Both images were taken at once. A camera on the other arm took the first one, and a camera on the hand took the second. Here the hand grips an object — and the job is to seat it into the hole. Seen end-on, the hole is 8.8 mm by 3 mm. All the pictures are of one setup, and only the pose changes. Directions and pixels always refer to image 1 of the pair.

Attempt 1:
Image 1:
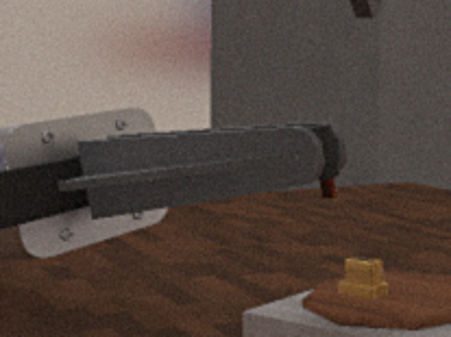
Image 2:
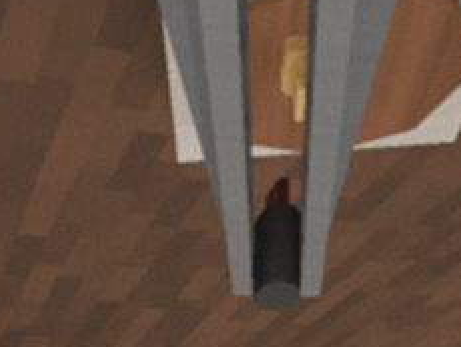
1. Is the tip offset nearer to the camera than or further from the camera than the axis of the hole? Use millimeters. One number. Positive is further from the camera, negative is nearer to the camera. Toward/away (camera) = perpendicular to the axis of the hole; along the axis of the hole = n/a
-3.4

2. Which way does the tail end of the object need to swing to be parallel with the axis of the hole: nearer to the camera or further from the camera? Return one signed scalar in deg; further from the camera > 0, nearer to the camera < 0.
0.1
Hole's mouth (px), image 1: (363, 259)
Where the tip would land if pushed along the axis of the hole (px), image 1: (328, 262)

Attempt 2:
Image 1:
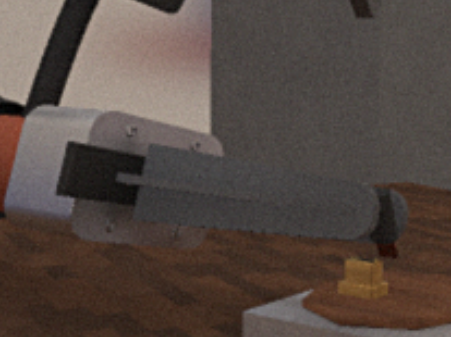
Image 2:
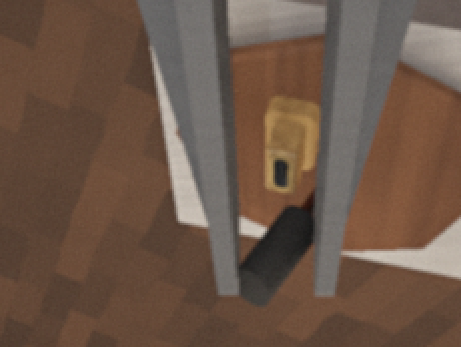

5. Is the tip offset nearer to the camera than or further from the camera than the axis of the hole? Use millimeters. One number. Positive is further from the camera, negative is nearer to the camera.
3.5

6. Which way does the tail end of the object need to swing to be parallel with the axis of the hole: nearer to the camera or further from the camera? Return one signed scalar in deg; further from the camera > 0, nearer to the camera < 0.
14.7
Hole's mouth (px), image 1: (363, 259)
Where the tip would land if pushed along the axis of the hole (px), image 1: (388, 257)

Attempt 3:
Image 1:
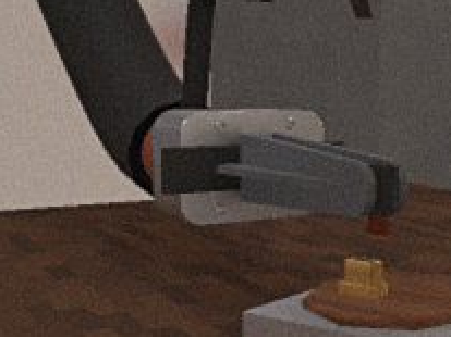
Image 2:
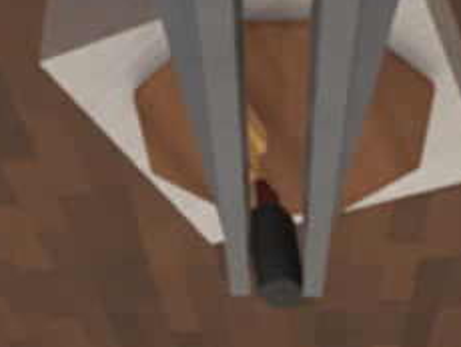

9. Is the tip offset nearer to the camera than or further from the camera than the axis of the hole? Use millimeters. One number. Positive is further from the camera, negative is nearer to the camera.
6.4

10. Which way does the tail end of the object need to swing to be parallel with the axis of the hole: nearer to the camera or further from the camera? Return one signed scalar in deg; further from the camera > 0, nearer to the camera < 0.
-5.8
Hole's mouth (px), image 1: (363, 259)
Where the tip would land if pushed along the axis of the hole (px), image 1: (376, 255)
